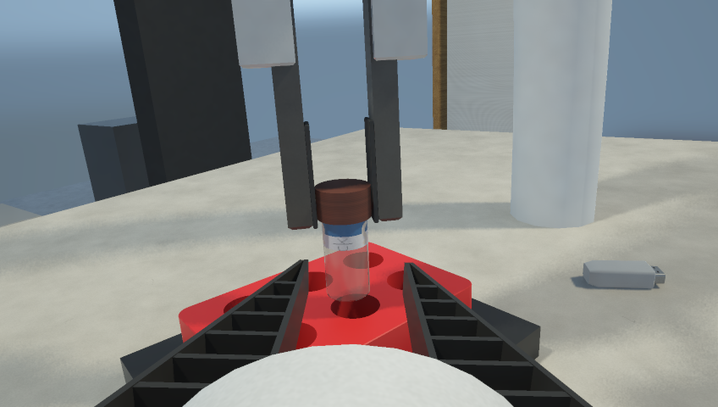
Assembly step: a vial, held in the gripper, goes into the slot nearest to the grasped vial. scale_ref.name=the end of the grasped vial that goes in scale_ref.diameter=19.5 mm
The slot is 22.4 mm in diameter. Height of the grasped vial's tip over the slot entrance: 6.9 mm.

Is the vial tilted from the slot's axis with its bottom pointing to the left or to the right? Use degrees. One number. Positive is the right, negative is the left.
-1
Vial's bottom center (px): [348, 292]
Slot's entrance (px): [355, 305]
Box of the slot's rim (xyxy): [330, 293, 379, 318]
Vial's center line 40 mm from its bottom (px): [343, 207]
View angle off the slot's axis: 61 degrees
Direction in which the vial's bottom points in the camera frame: [0.04, 0.95, 0.30]
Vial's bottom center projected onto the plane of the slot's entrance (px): [349, 305]
